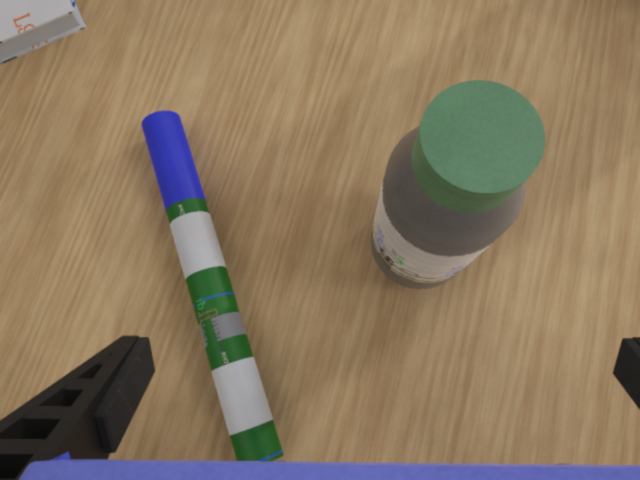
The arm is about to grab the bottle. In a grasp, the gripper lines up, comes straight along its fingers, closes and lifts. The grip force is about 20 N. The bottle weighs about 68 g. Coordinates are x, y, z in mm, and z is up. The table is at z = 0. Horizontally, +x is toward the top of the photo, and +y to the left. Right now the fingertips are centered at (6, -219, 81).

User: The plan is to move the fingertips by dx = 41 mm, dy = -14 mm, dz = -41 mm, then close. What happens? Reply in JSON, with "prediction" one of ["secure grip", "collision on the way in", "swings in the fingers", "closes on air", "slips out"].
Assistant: {"prediction": "secure grip"}

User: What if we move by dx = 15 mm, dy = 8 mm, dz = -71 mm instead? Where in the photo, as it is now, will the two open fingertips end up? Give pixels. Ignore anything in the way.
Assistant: (200, 322) and (487, 322)

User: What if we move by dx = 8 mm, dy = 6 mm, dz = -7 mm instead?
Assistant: (144, 322) and (572, 322)
